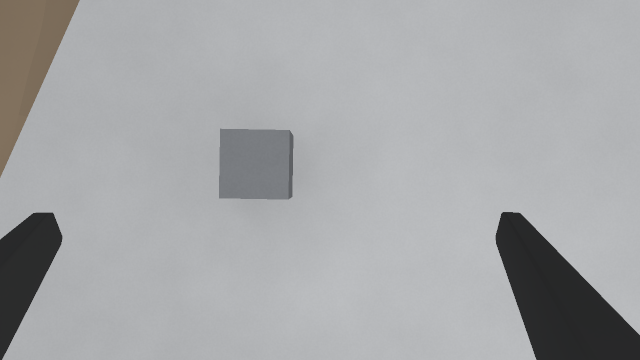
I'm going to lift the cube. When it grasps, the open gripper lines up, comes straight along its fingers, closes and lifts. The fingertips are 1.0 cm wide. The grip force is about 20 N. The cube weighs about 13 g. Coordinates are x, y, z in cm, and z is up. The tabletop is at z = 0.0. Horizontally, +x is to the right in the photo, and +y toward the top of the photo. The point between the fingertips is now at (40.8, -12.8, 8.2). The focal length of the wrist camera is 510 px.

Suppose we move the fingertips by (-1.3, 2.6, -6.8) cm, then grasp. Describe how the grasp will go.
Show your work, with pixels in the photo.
Open fingertips: (117, 136) and (397, 136)
Their height above the table: 1.5 cm
Way in: clear.
The fingers overlap it by 1.5 cm from their tips.
Width at the pads: 2.4 cm
Once gripped, the pads press on it head-on.
Weight: about 13 g
Center of mass: (258, 165)
The pads can hold that.
Answer: It's held firmly, and lifts cleanly.
